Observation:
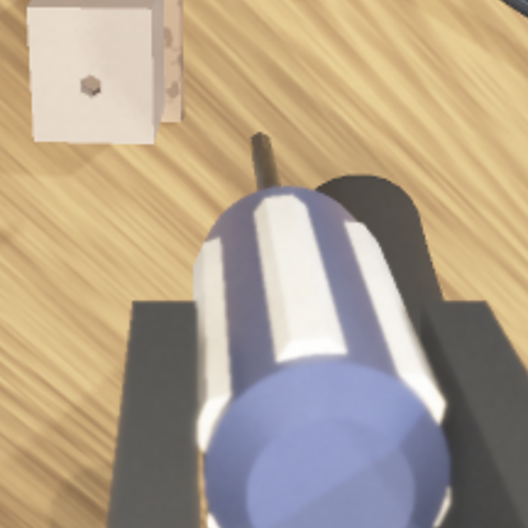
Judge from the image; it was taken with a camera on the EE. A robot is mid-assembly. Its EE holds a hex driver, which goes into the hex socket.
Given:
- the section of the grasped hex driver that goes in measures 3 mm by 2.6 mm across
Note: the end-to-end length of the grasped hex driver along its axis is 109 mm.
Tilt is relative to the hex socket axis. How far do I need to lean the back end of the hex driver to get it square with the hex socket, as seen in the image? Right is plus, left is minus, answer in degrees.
-3°
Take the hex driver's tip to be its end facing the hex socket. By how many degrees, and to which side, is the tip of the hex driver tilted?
3° to the left
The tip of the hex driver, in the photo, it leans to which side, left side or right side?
left
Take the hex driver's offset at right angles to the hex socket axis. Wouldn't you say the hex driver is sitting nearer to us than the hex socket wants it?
Yes
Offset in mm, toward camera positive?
11 mm
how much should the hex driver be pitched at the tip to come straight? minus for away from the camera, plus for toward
+9°
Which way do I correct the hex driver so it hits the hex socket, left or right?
left
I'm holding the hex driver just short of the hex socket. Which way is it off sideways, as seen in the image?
Right.
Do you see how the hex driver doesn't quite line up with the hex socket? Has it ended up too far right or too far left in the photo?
It's ended up too far right.
